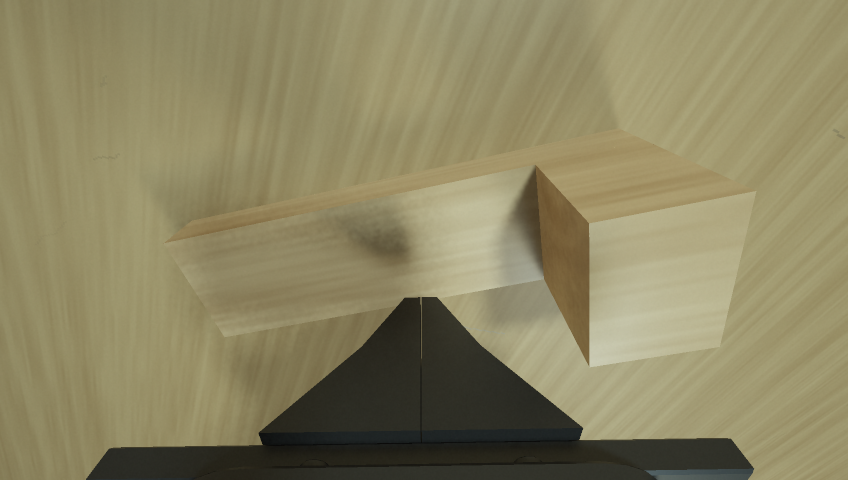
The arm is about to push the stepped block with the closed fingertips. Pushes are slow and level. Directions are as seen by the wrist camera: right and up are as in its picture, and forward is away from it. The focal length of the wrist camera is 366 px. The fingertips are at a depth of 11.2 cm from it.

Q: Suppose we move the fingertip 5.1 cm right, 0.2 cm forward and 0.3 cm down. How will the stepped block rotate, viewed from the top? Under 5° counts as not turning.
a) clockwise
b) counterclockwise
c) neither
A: c
